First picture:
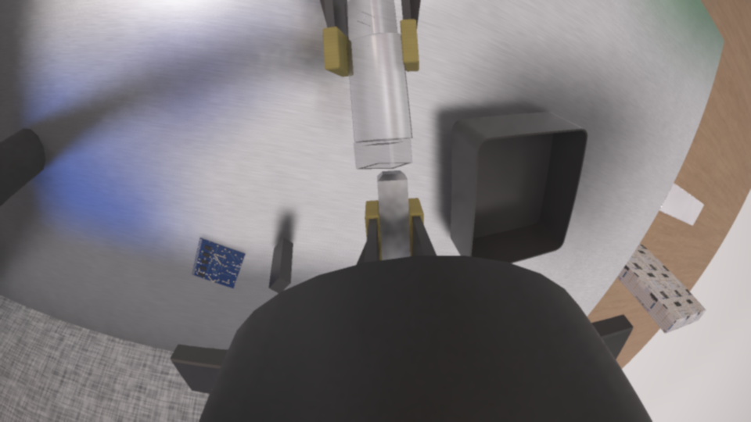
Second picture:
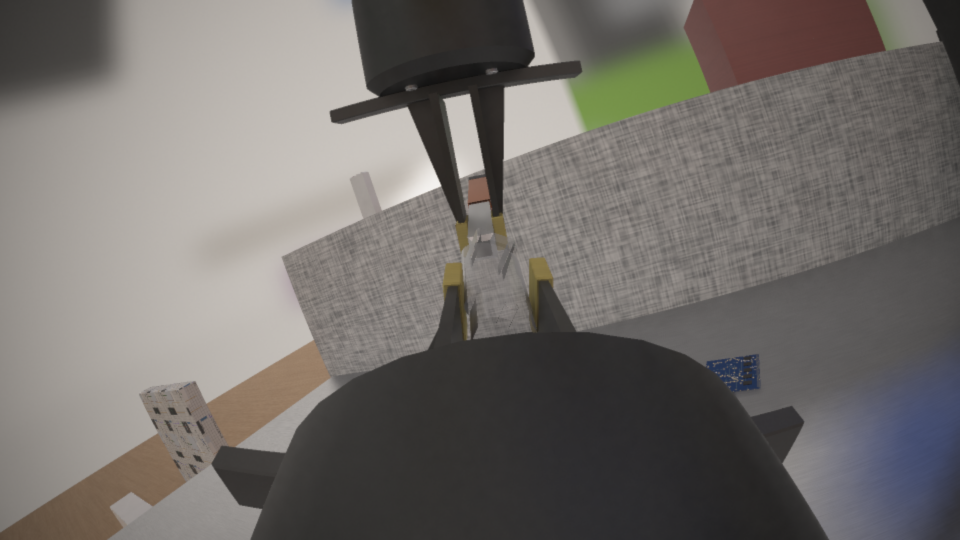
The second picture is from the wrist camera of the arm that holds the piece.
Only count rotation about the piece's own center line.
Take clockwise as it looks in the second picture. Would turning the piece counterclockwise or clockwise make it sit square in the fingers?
counterclockwise
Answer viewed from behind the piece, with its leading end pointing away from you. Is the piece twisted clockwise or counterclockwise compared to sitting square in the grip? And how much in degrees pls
clockwise, 23°
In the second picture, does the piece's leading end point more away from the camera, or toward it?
away
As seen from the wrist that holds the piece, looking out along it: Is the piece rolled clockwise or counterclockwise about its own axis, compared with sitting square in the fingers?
clockwise
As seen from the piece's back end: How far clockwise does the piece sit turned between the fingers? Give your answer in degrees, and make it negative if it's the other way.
23
